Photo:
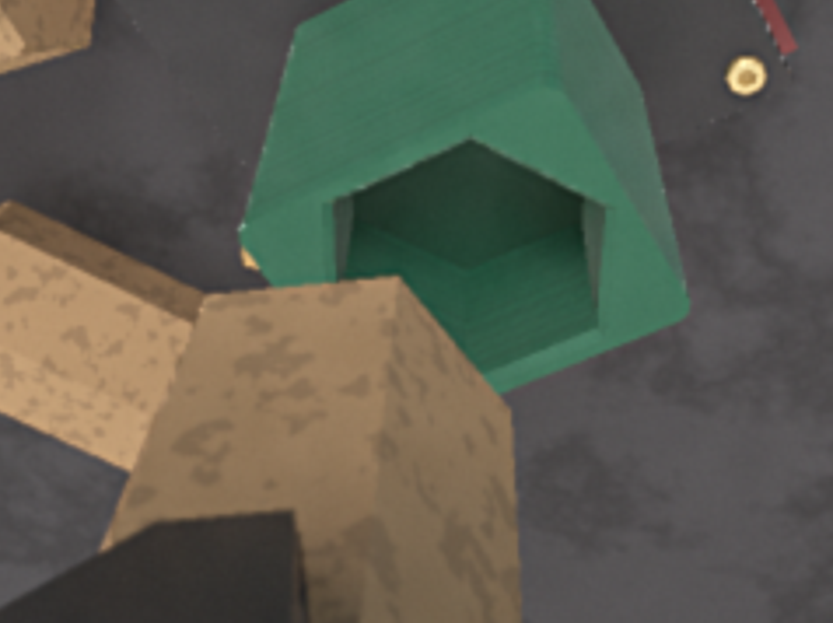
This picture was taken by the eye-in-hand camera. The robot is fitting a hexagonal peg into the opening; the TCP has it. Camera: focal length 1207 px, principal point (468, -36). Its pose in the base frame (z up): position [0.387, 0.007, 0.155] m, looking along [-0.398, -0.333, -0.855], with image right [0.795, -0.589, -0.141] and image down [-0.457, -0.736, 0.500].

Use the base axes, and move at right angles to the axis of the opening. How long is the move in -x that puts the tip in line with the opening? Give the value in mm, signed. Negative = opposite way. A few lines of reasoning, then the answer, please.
Move right ≈ 12.4 mm, along [0.75, -0.65, -0.13]
Move away from the camera ≈ 3.6 mm, along [-0.65, -0.76, 0.09]
x: 12.4 × 0.75 + 3.6 × -0.65 = 7.0 mm
=> -7.0

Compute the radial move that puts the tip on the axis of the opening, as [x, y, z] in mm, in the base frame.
[6.9, -10.8, -1.3]

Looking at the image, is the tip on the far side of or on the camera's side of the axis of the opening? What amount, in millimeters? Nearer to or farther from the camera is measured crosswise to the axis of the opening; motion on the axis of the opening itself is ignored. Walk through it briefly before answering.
Tip at (327, 419), opening at (468, 273)
Gap along the axis ≈ 24.5 mm
Pushed straight in, it lands at (353, 238)
Its miss has a component of 27.3 px towards the camera
Scale that way ≈ 7.49 px/mm
Offset = 27.3 / 7.49 = 3.6 mm
=> camera's side, 3.6 mm

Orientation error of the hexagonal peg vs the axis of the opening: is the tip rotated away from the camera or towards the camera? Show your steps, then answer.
If it were straight, the hexagonal peg would be seen about 47° from end-on
It's seen about 37° from end-on
Its back end leans 47 - 37 = 10° towards the camera, so its tip points away from the camera
=> away

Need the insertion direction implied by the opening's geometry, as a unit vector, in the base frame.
[-0.15, 0.02, -0.99]

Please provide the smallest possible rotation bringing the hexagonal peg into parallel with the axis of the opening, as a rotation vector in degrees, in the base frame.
[8, -6, -1]

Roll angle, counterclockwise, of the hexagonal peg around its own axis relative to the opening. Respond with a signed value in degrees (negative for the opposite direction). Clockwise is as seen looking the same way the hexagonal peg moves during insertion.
-23

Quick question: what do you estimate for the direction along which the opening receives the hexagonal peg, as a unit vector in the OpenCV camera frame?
[0.01, -0.44, 0.90]

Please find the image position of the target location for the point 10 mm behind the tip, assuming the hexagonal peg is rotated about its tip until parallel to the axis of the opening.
(313, 517)

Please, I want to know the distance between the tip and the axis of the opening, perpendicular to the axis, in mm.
12.9 mm
